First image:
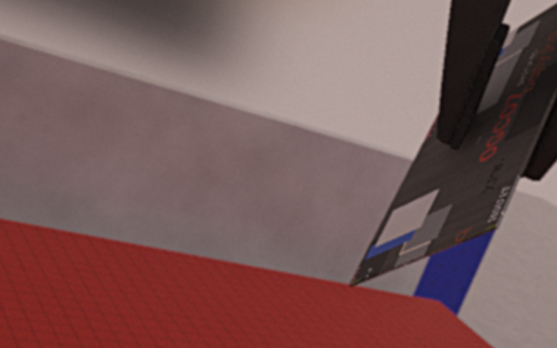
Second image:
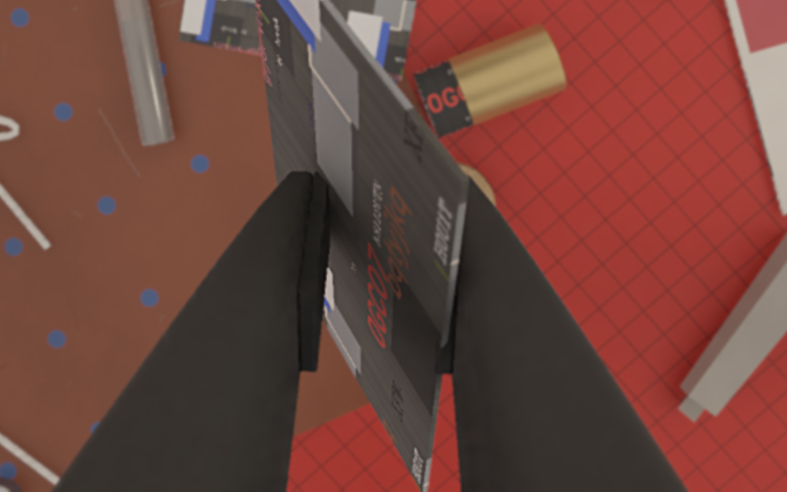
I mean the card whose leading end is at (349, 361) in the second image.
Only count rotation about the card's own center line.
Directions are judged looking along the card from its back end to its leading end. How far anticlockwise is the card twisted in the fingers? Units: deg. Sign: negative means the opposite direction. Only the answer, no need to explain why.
+30
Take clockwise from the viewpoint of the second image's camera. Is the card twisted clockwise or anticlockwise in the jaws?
Anticlockwise
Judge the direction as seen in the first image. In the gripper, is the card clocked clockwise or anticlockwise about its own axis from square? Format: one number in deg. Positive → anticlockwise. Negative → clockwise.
-30
